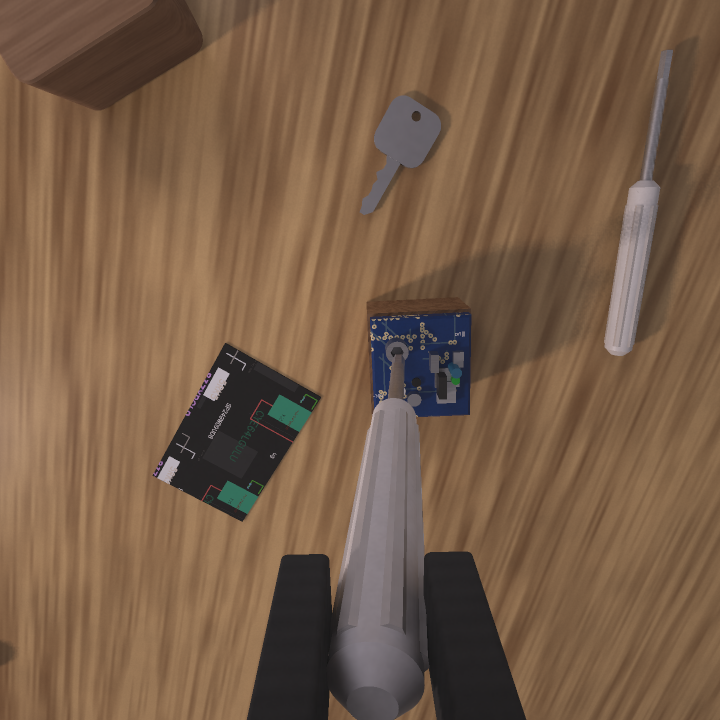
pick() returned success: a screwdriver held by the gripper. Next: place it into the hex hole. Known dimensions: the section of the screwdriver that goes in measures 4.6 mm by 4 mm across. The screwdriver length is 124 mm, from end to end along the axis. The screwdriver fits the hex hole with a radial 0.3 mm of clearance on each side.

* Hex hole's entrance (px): x=397, y=352
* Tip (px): x=398, y=359
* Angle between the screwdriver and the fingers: 6°
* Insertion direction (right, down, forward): [0.02, -0.28, 0.96]
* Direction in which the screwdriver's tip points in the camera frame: [0.12, -0.28, 0.95]
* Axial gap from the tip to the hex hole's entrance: 13.6 mm
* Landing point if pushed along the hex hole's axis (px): x=396, y=348
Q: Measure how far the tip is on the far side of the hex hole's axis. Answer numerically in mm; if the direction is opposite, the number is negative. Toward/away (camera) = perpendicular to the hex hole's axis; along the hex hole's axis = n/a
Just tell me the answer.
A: -1.6
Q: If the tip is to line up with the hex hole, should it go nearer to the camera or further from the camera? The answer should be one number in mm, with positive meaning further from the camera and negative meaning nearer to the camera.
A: 1.6
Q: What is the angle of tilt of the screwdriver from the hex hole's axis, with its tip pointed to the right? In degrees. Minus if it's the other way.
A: 5
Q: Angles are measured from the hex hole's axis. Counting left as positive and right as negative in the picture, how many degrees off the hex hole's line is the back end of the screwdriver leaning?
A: 5°
